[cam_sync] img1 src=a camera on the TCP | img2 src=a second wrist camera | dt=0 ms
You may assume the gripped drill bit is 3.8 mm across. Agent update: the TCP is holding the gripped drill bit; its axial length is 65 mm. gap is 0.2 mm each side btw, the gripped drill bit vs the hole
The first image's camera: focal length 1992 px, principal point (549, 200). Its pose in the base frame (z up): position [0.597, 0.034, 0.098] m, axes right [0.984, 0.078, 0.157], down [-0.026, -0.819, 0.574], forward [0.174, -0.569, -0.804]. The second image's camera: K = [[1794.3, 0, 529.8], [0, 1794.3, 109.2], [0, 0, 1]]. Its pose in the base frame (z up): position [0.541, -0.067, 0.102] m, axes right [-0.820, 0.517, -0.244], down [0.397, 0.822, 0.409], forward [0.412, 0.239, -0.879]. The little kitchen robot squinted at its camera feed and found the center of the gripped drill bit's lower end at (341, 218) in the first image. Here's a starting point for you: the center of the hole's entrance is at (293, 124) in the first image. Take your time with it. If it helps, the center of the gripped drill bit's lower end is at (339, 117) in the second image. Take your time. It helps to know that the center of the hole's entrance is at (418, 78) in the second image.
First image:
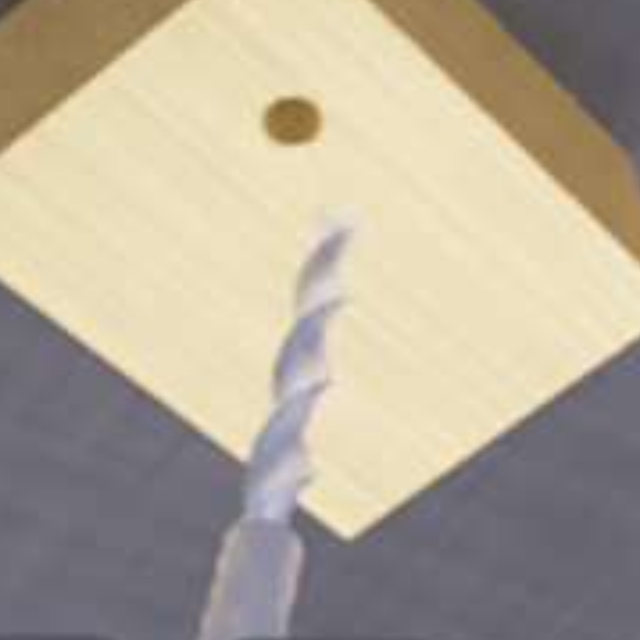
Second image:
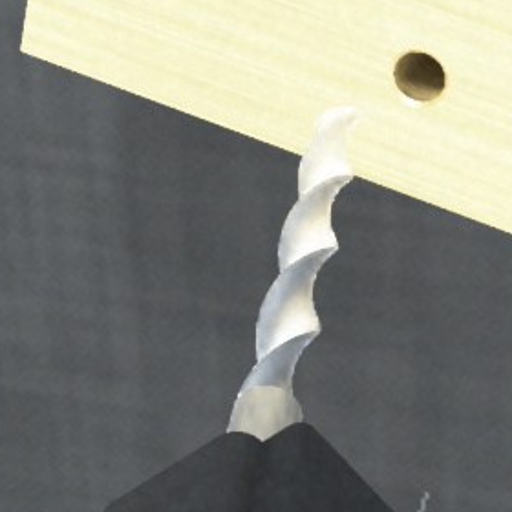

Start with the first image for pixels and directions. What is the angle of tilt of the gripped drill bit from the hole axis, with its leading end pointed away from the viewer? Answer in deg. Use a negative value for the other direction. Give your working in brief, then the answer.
Leading end at (341, 218)
30 mm back along its center line: (279, 479)
If it were straight, that would be at (382, 545)
The difference has a component of 67.2 px toward the viewer
At about 13.78 px/mm, that's 67.2 / 13.78 = 4.9 mm
Its rear end leans asin(4.9 / 30) = 9° that way, so its leading end points away from the viewer
=> 9
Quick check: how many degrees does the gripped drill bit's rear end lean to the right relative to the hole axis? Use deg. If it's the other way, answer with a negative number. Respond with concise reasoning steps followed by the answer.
Leading end at (341, 218)
30 mm back along its center line: (279, 479)
If it were straight, that would be at (382, 545)
The difference has a component of 94.9 px to the left
At about 19.15 px/mm, that's 94.9 / 19.15 = 5.0 mm
Its rear end leans asin(5.0 / 30) = 10° that way, so its leading end points to the right
=> -10
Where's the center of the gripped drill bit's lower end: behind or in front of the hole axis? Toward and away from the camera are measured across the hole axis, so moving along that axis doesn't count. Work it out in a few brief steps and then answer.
The first image: leading end at (341, 218), hole at (293, 124)
The second image: leading end at (339, 117), hole at (418, 78)
Let g be the gap along the axis, d the offset away from the first image's camera, and s the offset to the right in the first image
s ≈ 2.5 mm
In the first image it looks 6.4 mm out along the axis: 0.55 g + 0.84 d - 0.01 s = 6.4
In the second image it looks 5.7 mm out along the axis: 0.49 g - 0.25 d + 0.83 s = 5.7
Solving: g = 8.5 mm, d = 2.1 mm
=> behind
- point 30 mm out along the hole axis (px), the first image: (322, 415)
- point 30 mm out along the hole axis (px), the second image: (272, 270)
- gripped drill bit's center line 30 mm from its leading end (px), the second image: (282, 352)
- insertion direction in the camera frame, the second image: [0.24, -0.41, 0.88]
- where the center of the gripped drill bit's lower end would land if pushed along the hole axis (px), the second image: (376, 72)
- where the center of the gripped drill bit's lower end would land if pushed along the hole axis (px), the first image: (332, 147)
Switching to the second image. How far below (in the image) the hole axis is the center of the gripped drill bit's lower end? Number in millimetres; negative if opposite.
-0.2
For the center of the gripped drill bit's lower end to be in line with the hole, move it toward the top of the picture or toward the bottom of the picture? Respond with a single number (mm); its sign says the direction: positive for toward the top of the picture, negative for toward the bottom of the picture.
-0.2
